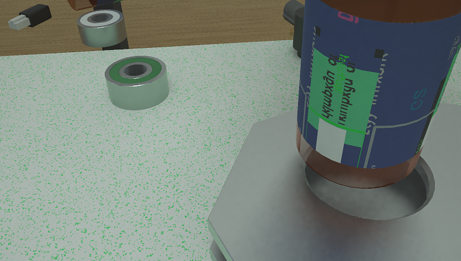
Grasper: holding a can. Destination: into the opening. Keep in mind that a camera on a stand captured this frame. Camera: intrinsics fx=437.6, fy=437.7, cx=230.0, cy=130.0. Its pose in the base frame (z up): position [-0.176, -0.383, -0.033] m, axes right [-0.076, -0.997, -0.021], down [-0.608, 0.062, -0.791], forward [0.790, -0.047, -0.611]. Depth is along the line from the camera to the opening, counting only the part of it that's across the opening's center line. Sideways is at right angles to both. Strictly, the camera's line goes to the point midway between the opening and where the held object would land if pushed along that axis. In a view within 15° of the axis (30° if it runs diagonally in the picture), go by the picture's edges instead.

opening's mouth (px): (366, 170)
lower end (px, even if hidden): (355, 143)
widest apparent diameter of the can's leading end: 115 px
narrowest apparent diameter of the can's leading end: 80 px
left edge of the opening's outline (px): (306, 157)
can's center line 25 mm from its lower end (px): (363, 105)
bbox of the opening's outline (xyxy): [305, 133, 430, 216]
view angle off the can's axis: 44.3°
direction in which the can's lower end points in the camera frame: [0.06, 0.70, 0.71]
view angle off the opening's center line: 49.0°
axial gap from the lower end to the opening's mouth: 11.8 mm
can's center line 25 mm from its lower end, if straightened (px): (364, 100)
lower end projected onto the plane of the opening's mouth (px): (351, 161)
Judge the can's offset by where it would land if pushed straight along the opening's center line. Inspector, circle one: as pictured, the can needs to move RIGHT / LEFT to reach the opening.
Right
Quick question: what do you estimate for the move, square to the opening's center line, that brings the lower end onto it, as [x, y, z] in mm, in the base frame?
[-6.9, -5.0, 0.0]
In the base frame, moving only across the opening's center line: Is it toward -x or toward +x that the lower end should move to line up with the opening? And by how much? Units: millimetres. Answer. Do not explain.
-x, 6.9 mm
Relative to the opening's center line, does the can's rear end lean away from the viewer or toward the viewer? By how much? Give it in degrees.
toward, 7.7°
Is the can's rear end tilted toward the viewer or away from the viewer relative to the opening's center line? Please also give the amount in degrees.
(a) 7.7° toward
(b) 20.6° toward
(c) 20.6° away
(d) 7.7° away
a
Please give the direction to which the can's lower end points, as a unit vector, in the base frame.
[0.13, -0.05, -0.99]
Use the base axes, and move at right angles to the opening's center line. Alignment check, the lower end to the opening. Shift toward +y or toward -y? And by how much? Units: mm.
-y, 5.0 mm
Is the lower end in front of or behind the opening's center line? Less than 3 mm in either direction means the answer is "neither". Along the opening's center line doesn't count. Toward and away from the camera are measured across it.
behind
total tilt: 7.7°
